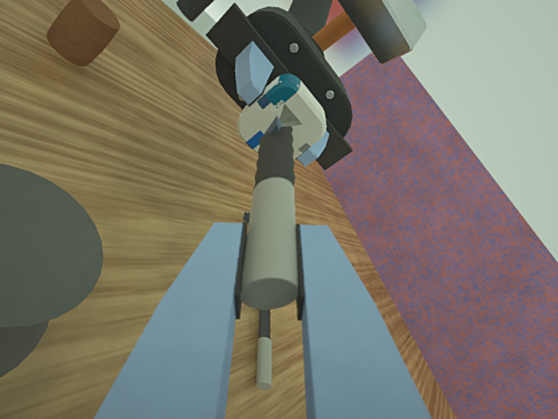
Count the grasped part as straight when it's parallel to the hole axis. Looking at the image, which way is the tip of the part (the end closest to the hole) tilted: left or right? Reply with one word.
left
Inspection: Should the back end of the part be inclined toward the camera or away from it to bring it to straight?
The back end should be inclined 3° toward the camera.
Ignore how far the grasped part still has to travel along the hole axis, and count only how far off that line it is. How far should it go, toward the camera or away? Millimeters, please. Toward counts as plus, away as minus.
-1.8 mm
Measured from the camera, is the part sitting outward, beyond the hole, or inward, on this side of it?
Inward
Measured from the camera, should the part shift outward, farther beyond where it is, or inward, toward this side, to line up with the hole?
Outward
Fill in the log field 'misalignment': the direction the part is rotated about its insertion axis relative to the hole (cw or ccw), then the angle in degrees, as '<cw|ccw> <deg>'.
cw 16
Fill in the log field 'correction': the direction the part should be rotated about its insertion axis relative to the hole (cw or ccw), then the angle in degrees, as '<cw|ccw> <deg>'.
ccw 16
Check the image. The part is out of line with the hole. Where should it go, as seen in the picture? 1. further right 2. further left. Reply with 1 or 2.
1
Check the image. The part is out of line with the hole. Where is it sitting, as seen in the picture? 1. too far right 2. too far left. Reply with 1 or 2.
2
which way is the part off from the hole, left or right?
left
